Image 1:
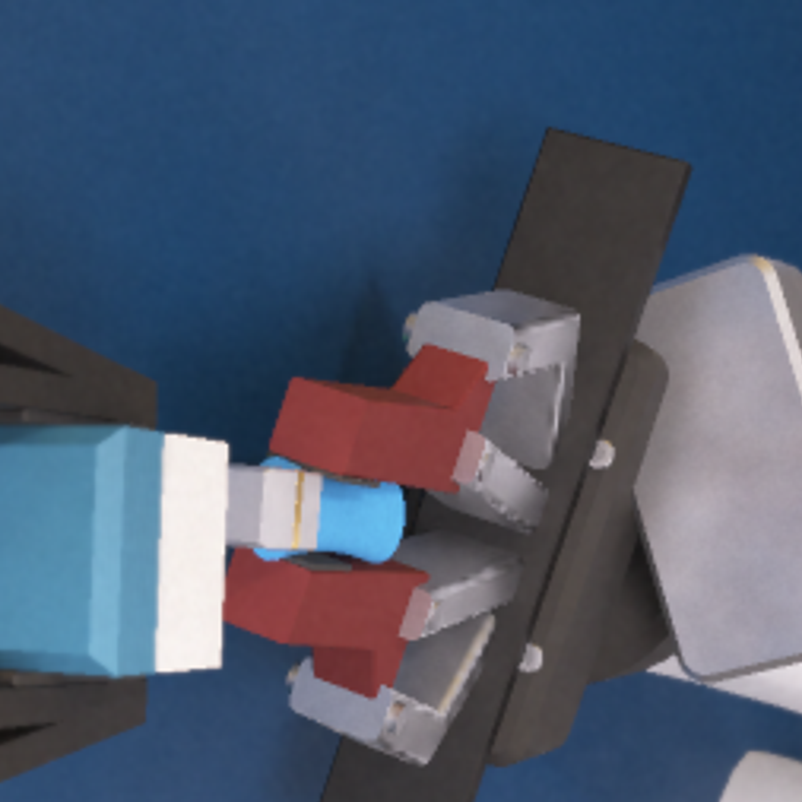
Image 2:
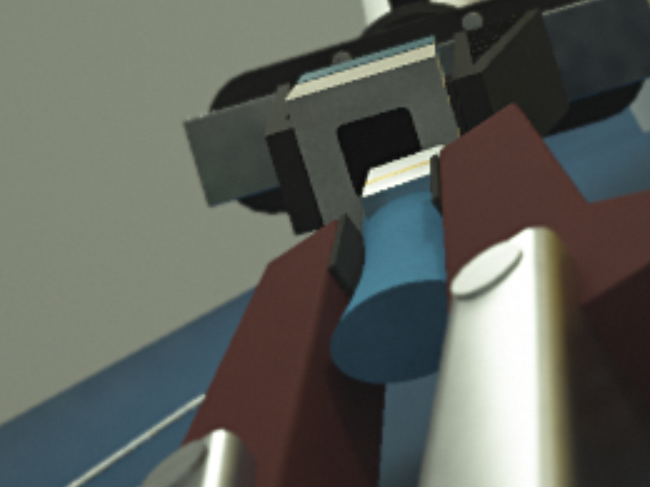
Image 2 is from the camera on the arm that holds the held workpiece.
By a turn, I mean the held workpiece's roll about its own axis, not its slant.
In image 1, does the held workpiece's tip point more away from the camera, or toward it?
toward
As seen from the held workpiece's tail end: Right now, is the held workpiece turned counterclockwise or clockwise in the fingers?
clockwise
